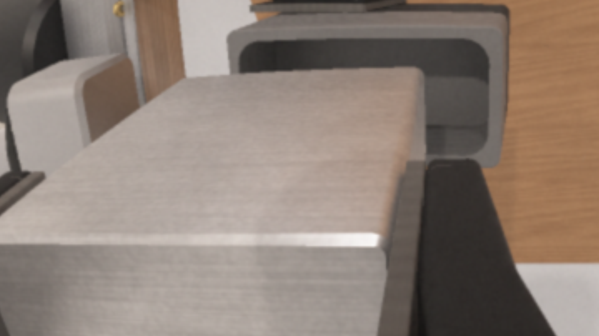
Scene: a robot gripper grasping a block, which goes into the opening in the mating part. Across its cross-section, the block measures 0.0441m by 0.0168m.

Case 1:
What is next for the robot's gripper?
Swing the block's rear end 7° to the left, pivoting on its leading end. Shift the block 6.9 mm to the right. Then push it straight in.
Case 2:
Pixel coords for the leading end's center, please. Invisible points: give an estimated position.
[299, 116]
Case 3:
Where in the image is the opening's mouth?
[358, 96]
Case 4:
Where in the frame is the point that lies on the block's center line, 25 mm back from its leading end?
[260, 171]
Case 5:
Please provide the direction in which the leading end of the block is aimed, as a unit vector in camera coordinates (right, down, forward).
[0.01, -0.47, 0.88]
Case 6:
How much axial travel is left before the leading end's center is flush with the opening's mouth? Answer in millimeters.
14.8 mm
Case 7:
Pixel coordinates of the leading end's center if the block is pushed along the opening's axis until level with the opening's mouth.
[325, 94]
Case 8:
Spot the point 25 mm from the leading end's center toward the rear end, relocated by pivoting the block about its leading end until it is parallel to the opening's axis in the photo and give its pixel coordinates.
[240, 167]
